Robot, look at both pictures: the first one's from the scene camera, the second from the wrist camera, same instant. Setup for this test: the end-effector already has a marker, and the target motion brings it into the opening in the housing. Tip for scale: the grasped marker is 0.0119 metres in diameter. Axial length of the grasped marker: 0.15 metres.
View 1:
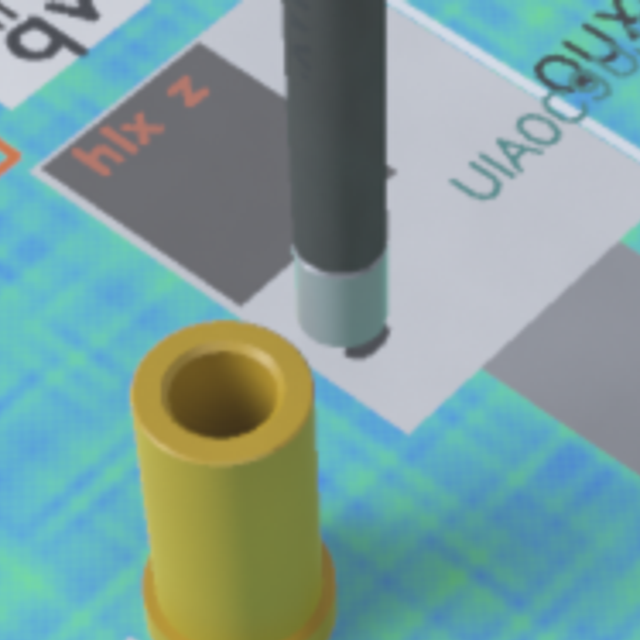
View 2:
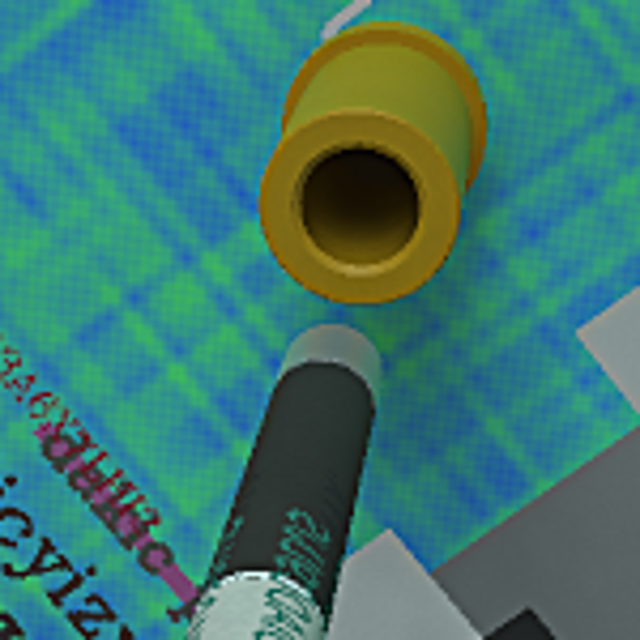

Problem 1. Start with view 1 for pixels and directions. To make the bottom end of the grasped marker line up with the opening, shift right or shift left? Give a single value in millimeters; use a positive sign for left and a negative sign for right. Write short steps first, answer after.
Leading end at (342, 317), opening at (222, 389)
Gap along the axis ≈ 13.6 mm
Pushed straight in, it lands at (344, 384)
Its miss has a component of 121.5 px right
Scale that way ≈ 7.46 px/mm
Offset = 121.5 / 7.46 = 16.3 mm
Answer: 16.3
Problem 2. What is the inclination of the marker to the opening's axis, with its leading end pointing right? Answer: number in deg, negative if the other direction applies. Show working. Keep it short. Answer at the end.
Leading end at (342, 317)
30 mm back along its center line: (337, 151)
If it were straight, that would be at (337, 151)
The difference has a component of 0.0 px right
At about 8.31 px/mm, that's 0.0 / 8.31 = 0.0 mm
Its back end leans asin(0.0 / 30) = 0° that way
Answer: 0
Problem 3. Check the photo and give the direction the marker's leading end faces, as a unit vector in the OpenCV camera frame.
[-0.01, 0.50, 0.87]
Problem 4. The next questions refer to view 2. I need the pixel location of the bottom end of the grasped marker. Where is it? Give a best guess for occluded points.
(333, 369)
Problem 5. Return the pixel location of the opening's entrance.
(359, 209)
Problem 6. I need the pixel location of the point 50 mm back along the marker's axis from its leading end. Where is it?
(289, 525)
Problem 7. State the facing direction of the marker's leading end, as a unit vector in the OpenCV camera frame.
[0.01, -0.36, 0.93]
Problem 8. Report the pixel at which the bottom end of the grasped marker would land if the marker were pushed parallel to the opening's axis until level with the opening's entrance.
(343, 335)
